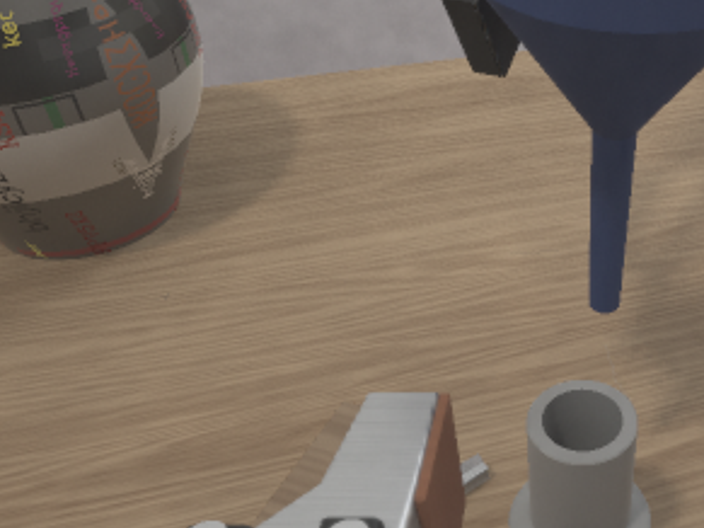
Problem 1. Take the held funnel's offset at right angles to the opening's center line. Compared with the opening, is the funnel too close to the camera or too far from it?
Too far

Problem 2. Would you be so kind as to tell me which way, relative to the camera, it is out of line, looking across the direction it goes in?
Away from the camera

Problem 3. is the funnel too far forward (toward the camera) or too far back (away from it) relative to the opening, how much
too far back, 22.1 mm

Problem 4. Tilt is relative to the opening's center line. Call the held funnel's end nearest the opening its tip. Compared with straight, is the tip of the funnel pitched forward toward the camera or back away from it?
The tip is pitched back away from the camera.

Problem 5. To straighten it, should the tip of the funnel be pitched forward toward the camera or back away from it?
The tip should be pitched forward toward the camera.

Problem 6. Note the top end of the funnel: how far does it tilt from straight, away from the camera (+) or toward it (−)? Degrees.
-1.6°

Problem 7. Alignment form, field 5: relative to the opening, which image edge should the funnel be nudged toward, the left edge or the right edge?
Left edge
